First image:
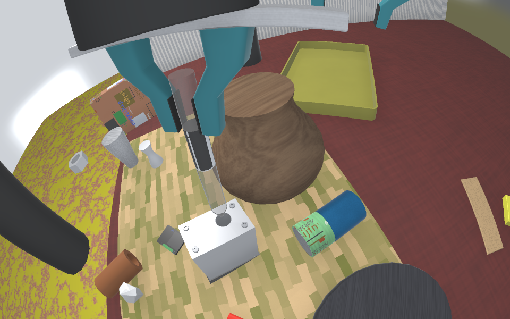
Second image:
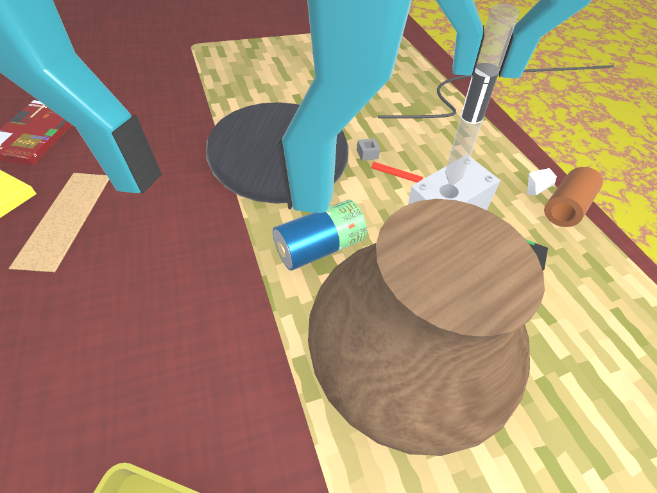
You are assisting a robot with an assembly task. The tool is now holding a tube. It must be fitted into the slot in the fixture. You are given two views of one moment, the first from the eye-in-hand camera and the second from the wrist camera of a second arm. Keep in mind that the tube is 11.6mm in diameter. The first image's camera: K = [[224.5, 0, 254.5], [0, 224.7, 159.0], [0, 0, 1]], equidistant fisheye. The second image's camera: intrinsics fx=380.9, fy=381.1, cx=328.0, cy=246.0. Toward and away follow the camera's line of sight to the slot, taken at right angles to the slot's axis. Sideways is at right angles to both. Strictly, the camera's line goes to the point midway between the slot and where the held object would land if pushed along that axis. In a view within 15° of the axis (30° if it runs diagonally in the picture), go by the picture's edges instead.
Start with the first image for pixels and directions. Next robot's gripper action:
It's lined up and straight, so slide it straight in.

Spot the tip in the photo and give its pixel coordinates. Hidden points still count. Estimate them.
[221, 215]

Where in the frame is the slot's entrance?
[223, 219]

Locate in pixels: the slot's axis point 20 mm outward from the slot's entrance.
[218, 205]

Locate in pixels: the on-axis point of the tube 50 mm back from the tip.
[206, 168]

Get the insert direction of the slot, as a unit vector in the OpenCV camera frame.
[0.06, 0.71, 0.70]

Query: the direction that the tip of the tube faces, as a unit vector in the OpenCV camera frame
[0.06, 0.72, 0.70]

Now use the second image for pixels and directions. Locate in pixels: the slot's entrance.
[449, 191]

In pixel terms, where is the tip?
[451, 184]

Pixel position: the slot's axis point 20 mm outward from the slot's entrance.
[455, 170]

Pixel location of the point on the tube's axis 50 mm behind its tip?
[470, 122]

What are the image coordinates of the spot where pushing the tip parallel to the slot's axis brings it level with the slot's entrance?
[449, 191]

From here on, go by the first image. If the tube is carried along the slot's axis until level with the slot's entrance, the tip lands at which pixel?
[223, 219]
